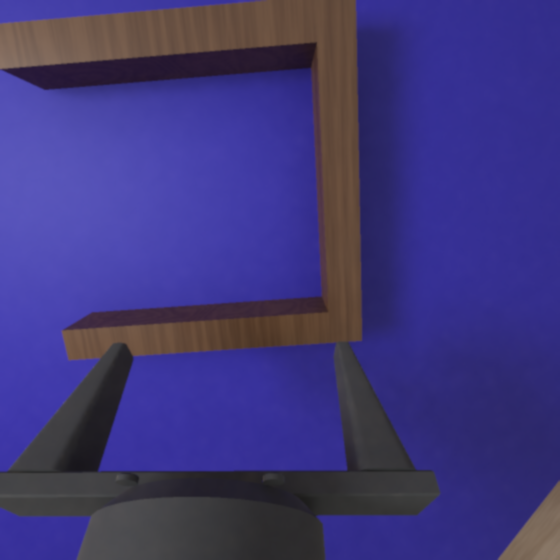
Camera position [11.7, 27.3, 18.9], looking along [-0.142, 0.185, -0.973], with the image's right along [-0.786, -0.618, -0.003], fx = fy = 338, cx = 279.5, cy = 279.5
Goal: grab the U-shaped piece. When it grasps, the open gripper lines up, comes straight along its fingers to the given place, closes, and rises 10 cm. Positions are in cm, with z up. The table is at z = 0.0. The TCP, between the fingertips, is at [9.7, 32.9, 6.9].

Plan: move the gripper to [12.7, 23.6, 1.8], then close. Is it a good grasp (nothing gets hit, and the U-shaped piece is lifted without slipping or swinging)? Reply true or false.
true

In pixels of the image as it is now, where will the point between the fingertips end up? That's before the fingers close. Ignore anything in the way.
[312, 122]

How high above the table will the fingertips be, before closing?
1.8 cm

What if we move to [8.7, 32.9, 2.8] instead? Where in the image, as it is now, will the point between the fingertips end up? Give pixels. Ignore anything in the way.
[259, 326]

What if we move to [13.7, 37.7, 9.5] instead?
[29, 422]
